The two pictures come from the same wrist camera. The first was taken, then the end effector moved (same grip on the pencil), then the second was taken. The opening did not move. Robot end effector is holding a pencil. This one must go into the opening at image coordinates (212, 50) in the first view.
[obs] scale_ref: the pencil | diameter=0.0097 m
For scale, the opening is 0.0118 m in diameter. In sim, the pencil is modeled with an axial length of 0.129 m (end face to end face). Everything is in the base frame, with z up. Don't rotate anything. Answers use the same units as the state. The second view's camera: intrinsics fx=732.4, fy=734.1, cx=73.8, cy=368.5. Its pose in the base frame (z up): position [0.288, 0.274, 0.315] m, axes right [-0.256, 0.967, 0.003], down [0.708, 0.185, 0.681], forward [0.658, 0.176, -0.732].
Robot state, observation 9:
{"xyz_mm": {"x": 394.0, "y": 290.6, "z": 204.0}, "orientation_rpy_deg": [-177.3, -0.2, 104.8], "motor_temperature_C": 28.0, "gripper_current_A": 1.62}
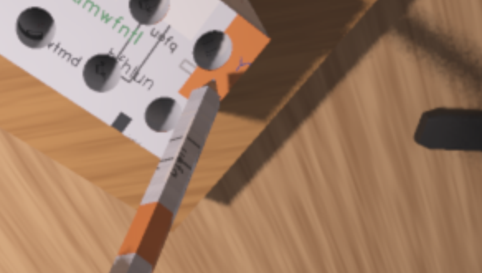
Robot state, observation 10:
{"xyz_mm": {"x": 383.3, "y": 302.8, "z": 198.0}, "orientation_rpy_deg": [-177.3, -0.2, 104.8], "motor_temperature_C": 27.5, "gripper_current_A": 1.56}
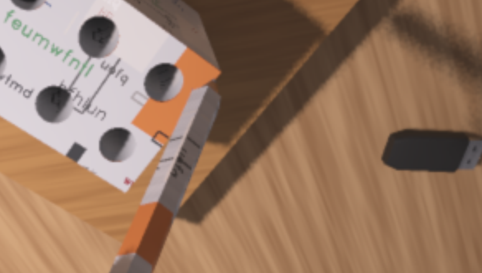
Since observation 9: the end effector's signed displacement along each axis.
{"x": -10.7, "y": 12.2, "z": -6.0}
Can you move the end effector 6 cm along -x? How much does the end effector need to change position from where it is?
{"x": -60.0, "y": 0.0, "z": 0.0}
